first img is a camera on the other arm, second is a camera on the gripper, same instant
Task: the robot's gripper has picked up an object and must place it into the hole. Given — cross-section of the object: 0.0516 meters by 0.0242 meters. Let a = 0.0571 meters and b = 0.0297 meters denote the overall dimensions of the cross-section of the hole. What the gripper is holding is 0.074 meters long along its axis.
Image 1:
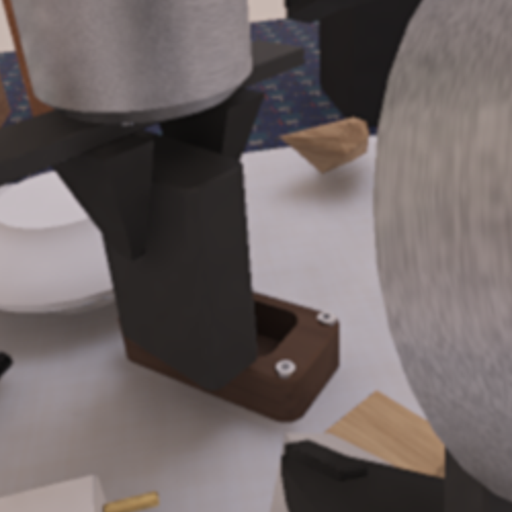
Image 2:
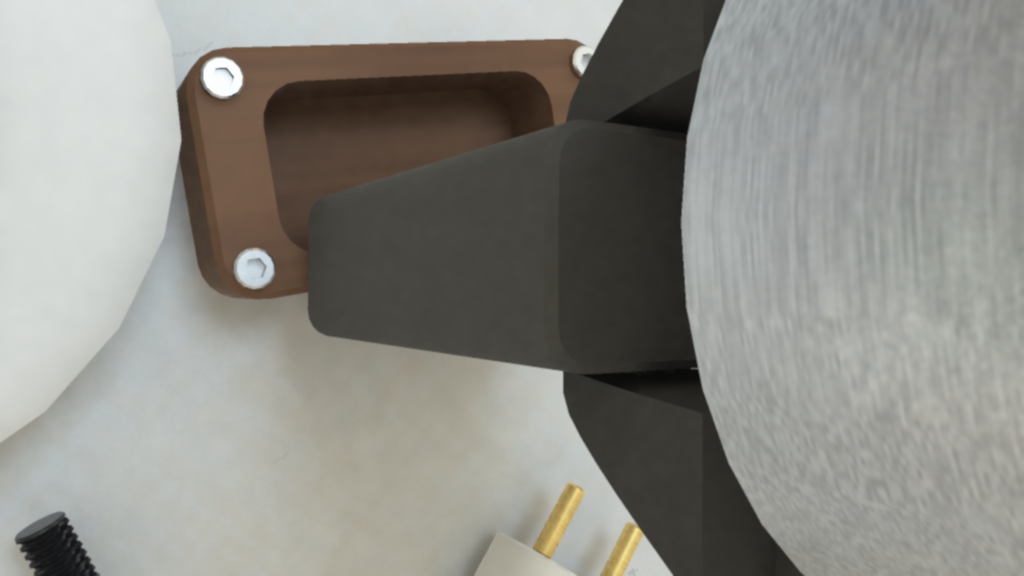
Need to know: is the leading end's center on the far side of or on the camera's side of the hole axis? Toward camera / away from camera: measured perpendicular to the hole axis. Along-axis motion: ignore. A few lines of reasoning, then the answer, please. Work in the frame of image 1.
Image 1: leading end at (187, 345), hole at (221, 316)
Image 2: leading end at (444, 268), hole at (427, 156)
Let g be the gap along the axis, d the offset away from image 1's camera, and s the offset to the right in image 1
s ≈ -14.0 mm
In image 1 it looks -8.4 mm out along the axis: 0.8 g + 0.6 d + 0.02 s = -8.4
In image 2 it looks 20.1 mm across the axis (down is positive): -0.87 d - 0.49 s = 20.1
Solving: g = 1.3 mm, d = -15.2 mm
So: camera's side

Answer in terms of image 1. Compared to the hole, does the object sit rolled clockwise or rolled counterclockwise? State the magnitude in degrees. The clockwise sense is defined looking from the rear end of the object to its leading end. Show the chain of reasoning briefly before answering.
Across its leading end, its midline runs from (164, 361) to (209, 329)
Matched to the hole, that would run from (168, 363) to (205, 327)
So it's rolled about 10° clockwise
So: clockwise, 10°

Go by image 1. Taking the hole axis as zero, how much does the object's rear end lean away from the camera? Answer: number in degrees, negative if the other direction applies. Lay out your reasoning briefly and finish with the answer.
If it were straight, the object would be seen about 51° from end-on
It's seen about 50° from end-on
Its rear end leans 51 - 50 = 1° towards the camera, so its leading end points away from the camera
So: -1

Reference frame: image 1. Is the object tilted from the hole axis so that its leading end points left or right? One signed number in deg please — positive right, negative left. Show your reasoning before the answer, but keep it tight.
Leading end at (187, 345)
50 mm back along its center line: (170, 225)
If it were straight, that would be at (166, 224)
The difference has a component of 3.4 px right
At about 3.13 px/mm, that's 3.4 / 3.13 = 1.1 mm
Its rear end leans asin(1.1 / 50) = 1° that way, so its leading end points left
So: -1

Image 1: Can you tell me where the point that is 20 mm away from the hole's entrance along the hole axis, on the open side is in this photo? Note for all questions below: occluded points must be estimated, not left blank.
(215, 273)

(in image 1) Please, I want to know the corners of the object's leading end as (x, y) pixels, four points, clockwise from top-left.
(121, 333), (165, 304), (259, 357), (214, 393)

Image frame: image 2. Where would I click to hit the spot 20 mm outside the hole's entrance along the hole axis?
(475, 140)

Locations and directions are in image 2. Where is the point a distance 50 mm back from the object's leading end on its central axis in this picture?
(611, 259)

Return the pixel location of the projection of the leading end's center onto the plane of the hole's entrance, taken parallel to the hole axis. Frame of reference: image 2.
(442, 268)

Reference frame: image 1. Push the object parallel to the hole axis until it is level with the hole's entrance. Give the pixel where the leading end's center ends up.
(188, 347)

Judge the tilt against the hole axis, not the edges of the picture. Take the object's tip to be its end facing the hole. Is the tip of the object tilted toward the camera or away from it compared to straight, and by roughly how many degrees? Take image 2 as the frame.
Toward the camera, 2°

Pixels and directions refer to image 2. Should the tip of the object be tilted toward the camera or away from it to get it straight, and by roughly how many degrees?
Away from the camera, 2°
